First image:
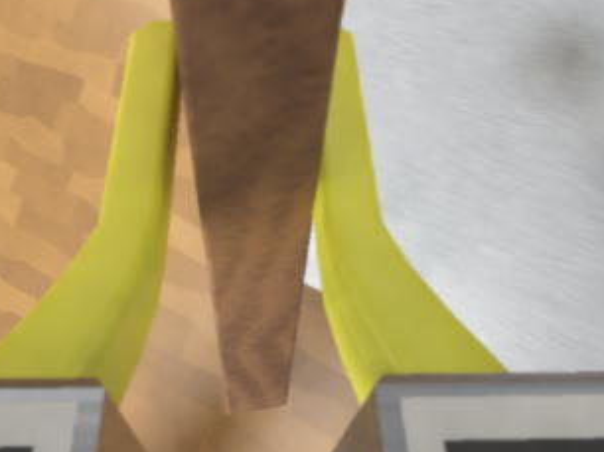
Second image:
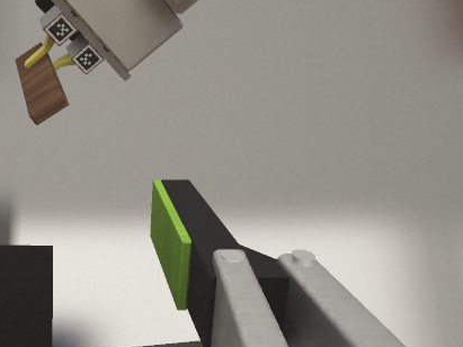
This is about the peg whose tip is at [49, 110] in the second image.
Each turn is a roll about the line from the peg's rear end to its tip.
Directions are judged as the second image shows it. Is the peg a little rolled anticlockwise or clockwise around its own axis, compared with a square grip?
Clockwise

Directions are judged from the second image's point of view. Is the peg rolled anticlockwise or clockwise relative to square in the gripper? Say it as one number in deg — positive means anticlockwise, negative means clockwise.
-8

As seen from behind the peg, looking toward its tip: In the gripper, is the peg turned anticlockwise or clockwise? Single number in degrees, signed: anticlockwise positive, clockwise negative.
+8

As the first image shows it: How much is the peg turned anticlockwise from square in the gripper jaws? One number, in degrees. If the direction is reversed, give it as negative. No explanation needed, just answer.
+8
